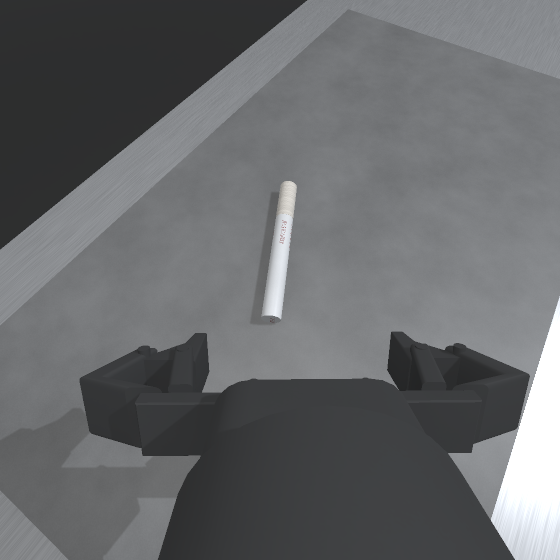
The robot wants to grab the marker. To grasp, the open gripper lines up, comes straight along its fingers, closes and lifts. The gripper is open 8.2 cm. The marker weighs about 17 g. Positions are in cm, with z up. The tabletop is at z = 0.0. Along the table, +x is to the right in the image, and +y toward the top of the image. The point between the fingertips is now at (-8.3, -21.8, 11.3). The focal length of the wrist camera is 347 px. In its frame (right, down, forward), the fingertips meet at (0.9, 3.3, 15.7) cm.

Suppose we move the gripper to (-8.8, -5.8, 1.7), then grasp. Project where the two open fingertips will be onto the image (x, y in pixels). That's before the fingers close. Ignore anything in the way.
(238, 209) and (328, 209)

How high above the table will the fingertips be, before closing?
1.7 cm

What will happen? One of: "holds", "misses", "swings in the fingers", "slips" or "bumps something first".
holds

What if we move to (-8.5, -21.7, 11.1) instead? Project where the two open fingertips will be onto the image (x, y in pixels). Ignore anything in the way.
(204, 352) and (382, 351)

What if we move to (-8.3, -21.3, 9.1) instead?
(216, 356) and (375, 355)
